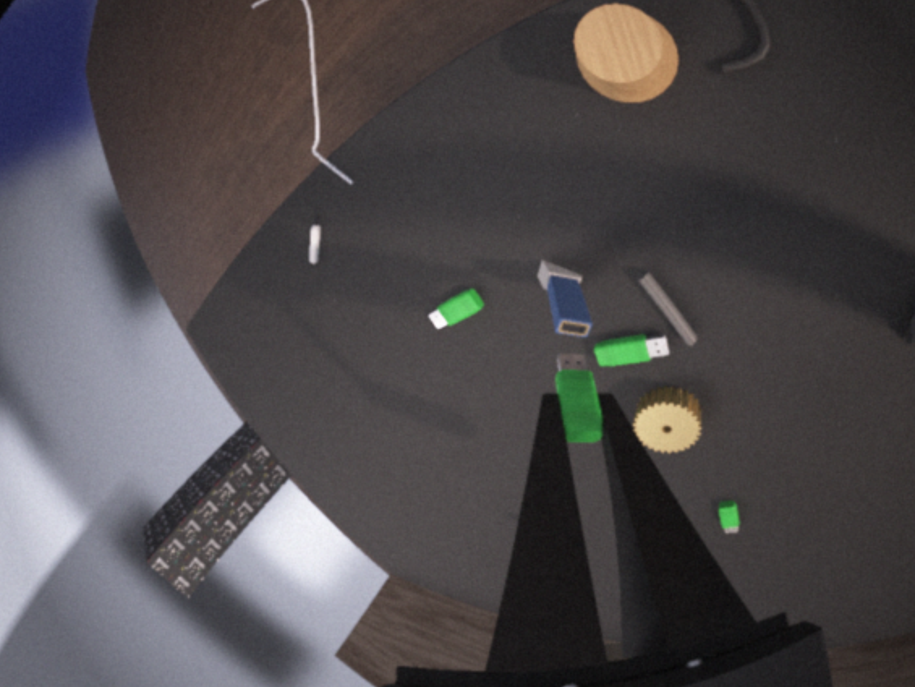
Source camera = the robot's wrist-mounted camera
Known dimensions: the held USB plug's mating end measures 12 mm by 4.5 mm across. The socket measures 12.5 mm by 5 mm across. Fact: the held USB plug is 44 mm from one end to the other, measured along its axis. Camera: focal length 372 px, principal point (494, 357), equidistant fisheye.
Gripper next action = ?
Twist the held USB plug 9° clockwise, as seen from its back end. Move the held USB plug 0.0047 m right and 0.0034 m towards the camera. Then guide it straight in.
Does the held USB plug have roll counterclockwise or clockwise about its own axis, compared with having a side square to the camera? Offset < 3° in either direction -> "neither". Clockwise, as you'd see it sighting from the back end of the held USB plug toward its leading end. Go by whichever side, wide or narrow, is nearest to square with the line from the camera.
clockwise
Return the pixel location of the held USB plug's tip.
(570, 357)
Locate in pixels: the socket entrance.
(574, 328)
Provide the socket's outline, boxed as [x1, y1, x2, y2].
[560, 322, 587, 334]
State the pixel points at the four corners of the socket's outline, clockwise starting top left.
(563, 322), (587, 326), (584, 334), (560, 330)
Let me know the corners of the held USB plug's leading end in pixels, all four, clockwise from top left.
(558, 353), (583, 354), (582, 361), (557, 360)
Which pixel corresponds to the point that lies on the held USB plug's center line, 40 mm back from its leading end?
(582, 427)
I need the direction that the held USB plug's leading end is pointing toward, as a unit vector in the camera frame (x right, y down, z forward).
[0.02, -0.68, 0.73]
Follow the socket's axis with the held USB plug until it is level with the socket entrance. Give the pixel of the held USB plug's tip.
(565, 335)
